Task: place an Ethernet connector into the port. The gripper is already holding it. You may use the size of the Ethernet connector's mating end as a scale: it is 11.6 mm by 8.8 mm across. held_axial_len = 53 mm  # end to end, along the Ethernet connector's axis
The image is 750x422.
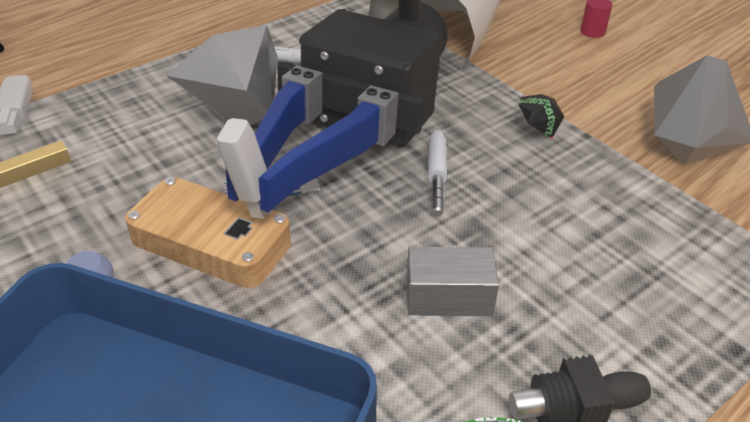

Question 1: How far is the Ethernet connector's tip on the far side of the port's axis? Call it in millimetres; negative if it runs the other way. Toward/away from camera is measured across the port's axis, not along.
0.0
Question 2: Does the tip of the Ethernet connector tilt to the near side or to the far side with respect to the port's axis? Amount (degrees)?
Far side, 5.2 deg
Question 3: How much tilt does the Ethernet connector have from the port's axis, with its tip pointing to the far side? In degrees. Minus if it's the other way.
+5.2
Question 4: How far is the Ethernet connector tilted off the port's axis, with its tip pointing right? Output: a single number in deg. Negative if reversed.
+9.1
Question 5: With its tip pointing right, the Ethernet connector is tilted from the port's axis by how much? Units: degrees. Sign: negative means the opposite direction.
+9.1
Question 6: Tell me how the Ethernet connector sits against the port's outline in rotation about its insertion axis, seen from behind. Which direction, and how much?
Counterclockwise, 8.5 degrees
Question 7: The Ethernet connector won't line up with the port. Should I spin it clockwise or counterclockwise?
Spin it 8.5° clockwise.
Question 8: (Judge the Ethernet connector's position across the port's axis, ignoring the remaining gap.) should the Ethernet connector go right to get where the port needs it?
no
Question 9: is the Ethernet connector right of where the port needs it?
yes
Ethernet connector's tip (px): (262, 209)
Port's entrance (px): (238, 228)
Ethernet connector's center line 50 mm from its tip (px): (234, 135)
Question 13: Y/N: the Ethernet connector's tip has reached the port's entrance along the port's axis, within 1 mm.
No
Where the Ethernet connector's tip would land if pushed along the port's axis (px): (264, 224)
